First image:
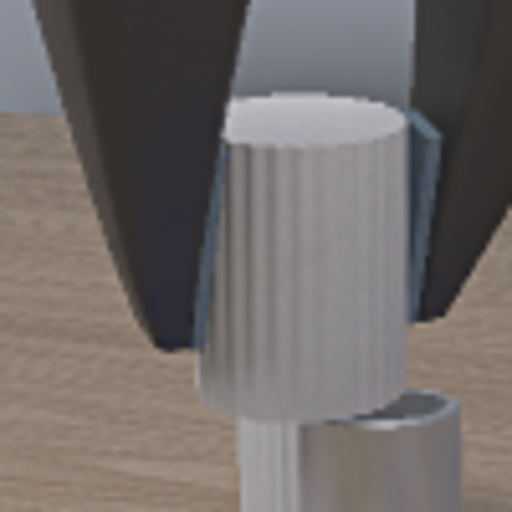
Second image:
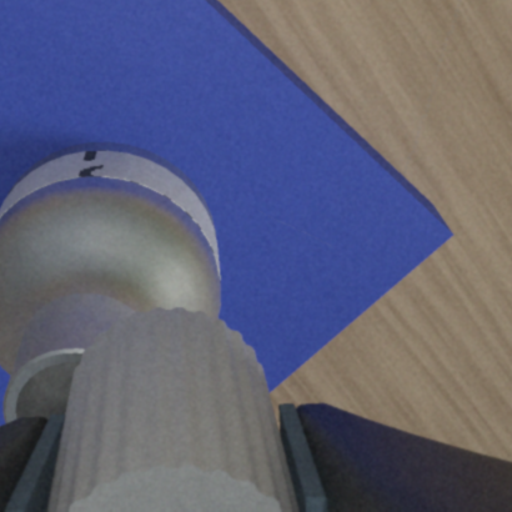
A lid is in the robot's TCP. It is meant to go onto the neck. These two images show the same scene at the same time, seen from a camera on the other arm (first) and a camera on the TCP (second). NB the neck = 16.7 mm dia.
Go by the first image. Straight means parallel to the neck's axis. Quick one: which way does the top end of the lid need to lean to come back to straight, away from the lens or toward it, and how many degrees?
Away from the lens, 7°

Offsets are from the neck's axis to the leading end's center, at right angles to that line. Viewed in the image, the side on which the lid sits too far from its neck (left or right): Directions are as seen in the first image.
Left

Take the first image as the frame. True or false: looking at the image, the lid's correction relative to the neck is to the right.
True

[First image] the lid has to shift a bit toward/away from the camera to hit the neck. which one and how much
away, 8 mm

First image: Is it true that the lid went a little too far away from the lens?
No

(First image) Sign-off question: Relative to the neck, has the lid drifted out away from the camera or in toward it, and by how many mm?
In toward the camera, 8 mm
